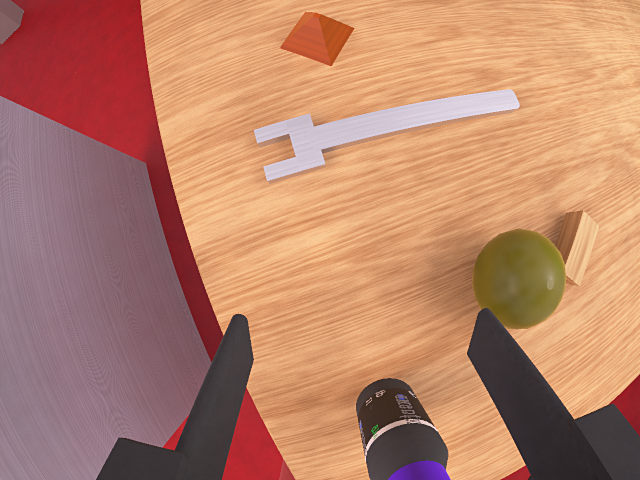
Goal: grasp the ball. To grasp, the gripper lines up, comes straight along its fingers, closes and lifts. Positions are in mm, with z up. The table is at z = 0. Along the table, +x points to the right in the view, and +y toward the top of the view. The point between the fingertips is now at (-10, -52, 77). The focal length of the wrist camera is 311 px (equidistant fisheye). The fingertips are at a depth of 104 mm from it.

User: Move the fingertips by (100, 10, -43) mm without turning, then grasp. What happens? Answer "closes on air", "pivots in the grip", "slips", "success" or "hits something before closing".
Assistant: success

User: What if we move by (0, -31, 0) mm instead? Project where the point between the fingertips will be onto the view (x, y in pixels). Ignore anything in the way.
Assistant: (362, 414)

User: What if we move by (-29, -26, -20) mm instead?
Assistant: (291, 380)
